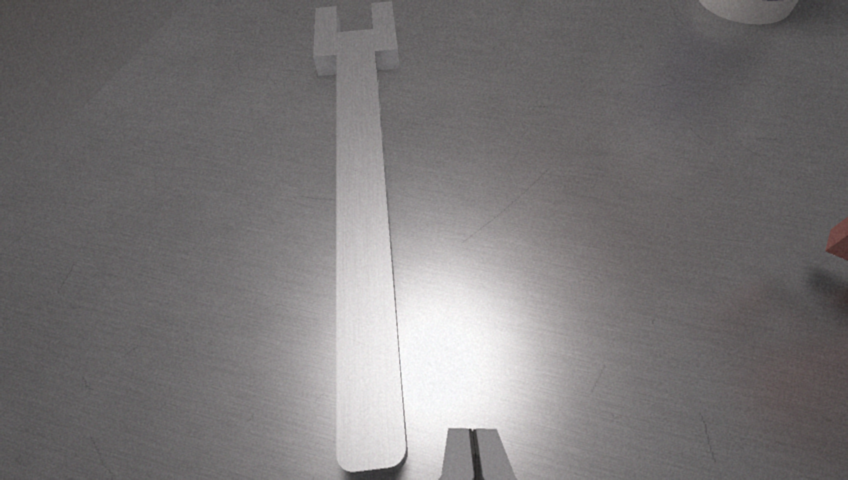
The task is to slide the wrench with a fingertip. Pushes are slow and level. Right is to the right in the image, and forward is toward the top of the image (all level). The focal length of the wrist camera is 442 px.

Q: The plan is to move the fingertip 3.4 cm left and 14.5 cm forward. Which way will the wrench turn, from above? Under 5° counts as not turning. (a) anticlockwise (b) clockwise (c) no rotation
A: c

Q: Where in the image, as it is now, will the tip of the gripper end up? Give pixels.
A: (387, 137)
